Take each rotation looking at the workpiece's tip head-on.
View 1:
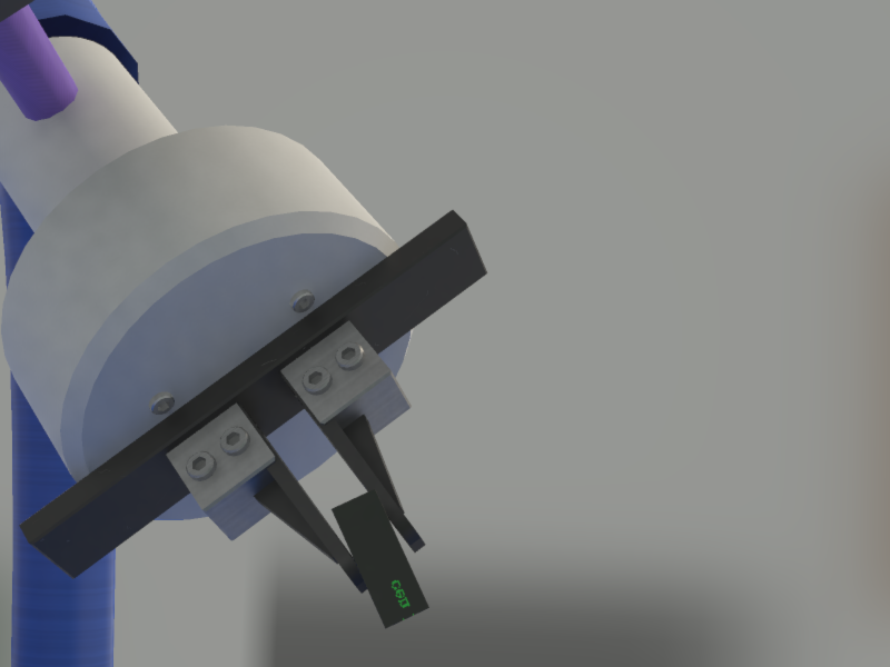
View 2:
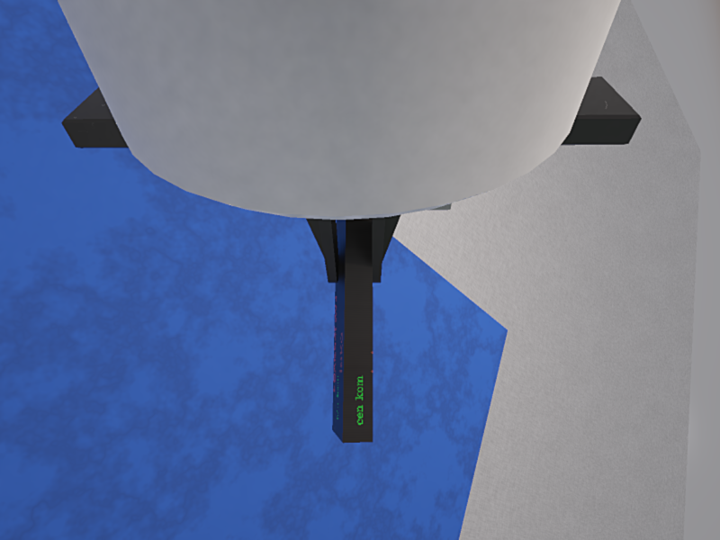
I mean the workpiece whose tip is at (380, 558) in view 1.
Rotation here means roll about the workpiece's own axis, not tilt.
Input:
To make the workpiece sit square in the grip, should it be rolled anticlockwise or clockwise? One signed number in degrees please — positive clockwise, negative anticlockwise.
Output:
-12
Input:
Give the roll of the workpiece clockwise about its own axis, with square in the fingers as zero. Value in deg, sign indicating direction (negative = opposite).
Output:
12
